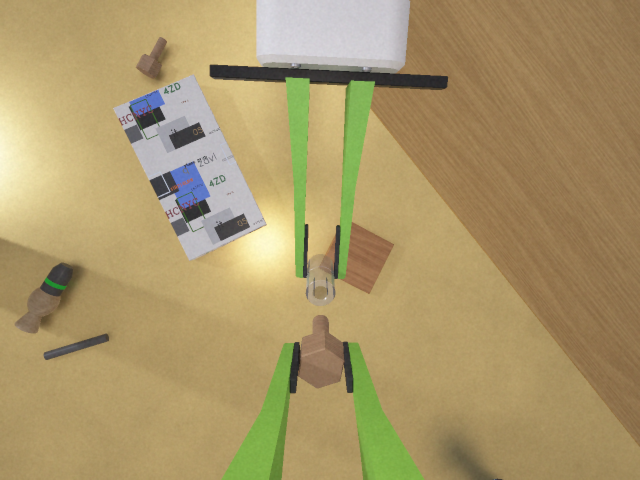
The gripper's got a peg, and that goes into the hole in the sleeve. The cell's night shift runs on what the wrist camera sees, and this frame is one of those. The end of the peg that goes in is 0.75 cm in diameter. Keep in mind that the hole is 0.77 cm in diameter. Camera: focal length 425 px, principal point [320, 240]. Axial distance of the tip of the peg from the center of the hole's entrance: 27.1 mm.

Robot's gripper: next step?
It's lined up and straight, so push it straight in.

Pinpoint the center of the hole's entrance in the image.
[320, 293]

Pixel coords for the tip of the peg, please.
[320, 321]

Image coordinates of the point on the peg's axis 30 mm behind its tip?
[320, 361]

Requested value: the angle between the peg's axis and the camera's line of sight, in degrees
32°

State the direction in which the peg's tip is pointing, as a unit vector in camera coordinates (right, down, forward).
[0.00, -0.36, 0.93]

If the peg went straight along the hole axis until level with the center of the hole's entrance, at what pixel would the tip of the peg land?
[320, 293]

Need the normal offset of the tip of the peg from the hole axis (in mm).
0.1 mm
